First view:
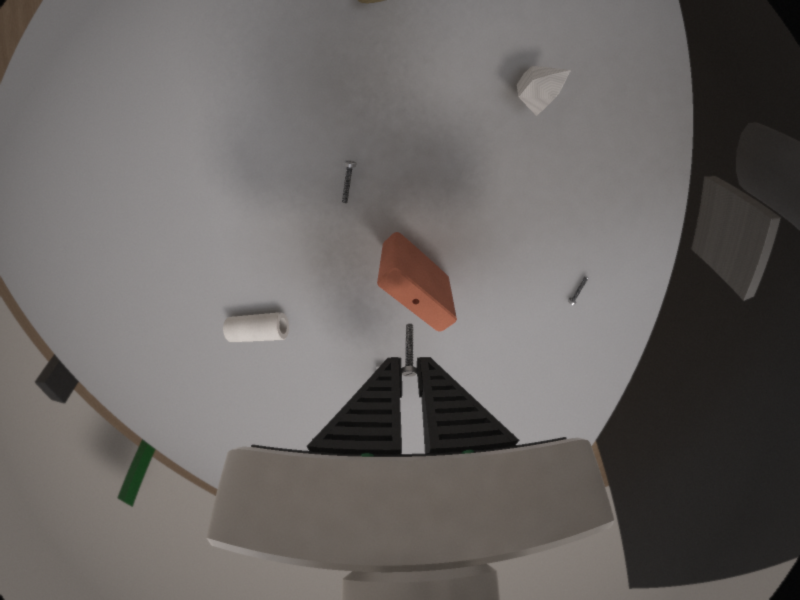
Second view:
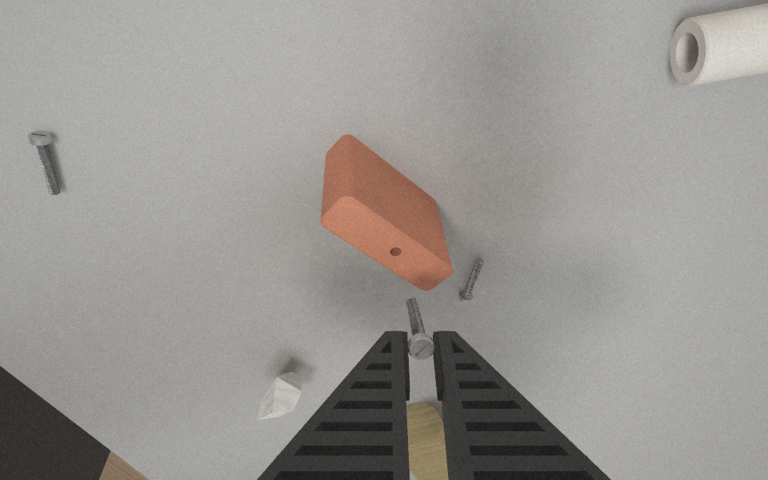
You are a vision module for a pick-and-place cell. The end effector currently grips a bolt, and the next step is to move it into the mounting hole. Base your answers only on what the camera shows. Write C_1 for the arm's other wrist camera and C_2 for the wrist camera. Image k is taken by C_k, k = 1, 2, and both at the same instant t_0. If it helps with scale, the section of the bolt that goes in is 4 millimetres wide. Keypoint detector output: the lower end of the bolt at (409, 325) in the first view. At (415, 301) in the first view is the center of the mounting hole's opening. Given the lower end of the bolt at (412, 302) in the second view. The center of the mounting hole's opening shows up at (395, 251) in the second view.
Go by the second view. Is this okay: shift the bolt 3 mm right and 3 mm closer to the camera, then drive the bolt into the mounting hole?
Not yet. That move goes the wrong way. Swing the bolt's back end 17° farther from the camera, pivoting on its tip. Shift the bolt 3 mm left and 3 mm closer to the camera. Then slide it straight in.
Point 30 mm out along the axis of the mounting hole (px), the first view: (416, 338)
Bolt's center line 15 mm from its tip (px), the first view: (409, 351)
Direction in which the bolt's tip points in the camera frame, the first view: [0.05, -0.82, 0.57]
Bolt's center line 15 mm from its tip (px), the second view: (417, 326)
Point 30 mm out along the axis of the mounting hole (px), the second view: (402, 312)
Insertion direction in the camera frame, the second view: [-0.06, -0.63, 0.78]
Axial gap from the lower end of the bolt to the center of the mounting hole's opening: 23 mm
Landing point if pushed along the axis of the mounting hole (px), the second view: (405, 256)
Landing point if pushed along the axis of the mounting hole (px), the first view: (409, 297)

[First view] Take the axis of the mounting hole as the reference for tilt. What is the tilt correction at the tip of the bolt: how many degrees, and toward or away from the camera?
17° away from the camera

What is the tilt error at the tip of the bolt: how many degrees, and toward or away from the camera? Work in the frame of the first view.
17° toward the camera
